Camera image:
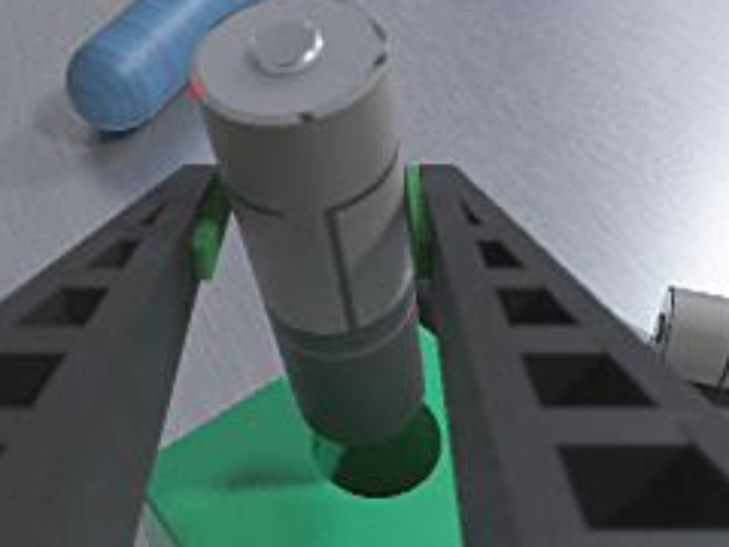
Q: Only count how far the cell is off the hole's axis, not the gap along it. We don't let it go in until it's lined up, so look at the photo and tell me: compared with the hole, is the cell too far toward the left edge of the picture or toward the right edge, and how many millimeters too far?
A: Toward the left edge, 3 mm
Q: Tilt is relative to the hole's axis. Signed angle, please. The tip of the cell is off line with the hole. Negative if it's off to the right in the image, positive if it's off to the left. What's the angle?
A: -6°
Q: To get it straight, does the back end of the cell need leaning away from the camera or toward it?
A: Away from the camera
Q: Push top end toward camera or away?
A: away
